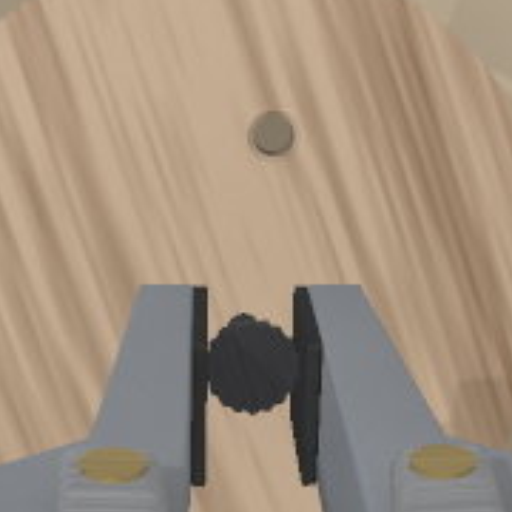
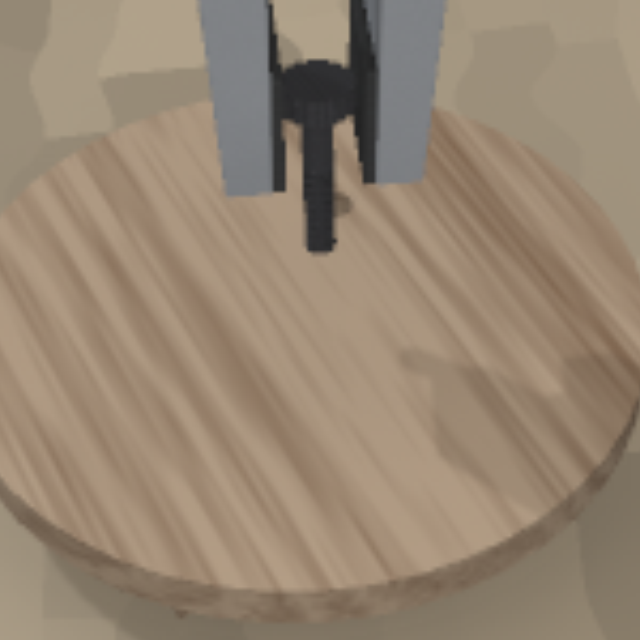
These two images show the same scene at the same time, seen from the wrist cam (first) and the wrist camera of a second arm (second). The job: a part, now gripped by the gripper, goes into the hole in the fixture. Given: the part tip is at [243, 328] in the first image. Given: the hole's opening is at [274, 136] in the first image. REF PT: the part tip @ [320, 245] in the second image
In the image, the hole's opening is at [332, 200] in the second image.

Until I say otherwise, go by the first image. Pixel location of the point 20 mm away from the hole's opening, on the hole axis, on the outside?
[283, 158]
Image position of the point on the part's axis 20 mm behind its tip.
[250, 361]
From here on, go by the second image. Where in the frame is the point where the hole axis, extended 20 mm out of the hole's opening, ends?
[330, 84]
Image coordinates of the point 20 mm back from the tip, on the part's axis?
[316, 110]
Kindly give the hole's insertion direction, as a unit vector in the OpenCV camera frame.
[0.01, 0.66, 0.75]
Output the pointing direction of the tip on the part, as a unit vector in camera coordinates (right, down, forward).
[0.02, 0.74, 0.67]
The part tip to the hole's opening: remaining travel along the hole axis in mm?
12.4 mm
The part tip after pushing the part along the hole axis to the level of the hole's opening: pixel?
[322, 315]
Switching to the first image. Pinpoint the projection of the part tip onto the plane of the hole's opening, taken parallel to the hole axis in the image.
[240, 302]
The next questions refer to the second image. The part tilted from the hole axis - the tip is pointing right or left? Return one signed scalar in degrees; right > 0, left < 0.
0
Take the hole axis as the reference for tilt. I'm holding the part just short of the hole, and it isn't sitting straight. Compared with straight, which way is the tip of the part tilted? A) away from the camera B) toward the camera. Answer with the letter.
B
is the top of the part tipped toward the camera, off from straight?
no
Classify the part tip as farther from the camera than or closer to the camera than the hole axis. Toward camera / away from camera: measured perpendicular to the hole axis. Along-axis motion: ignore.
closer
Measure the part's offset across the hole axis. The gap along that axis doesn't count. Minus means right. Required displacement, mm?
-1.7 mm
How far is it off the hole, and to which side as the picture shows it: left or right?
1.7 mm to the left
